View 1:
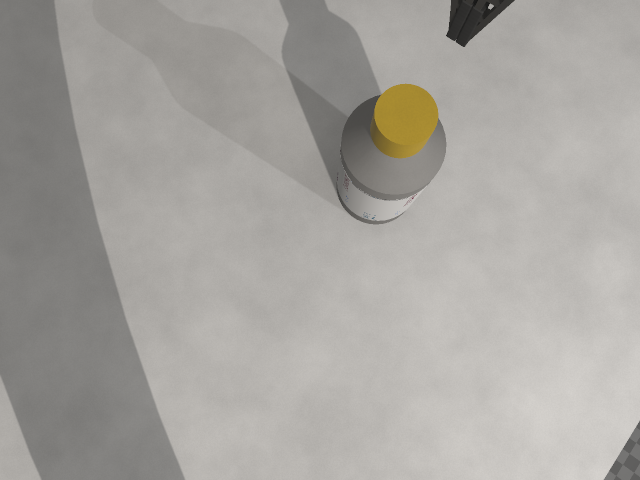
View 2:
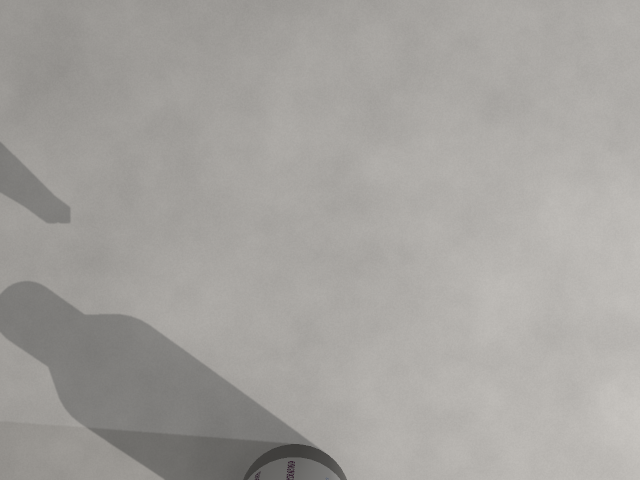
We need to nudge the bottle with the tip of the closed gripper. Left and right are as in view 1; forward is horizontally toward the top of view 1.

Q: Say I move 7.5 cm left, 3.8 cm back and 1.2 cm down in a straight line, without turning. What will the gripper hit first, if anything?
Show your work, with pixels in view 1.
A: Path of the gripper's tip: [458, 36] to [303, 121]
Height above the table: 11.3 cm to 10.1 cm
Nothing is in the way.
Answer: Nothing
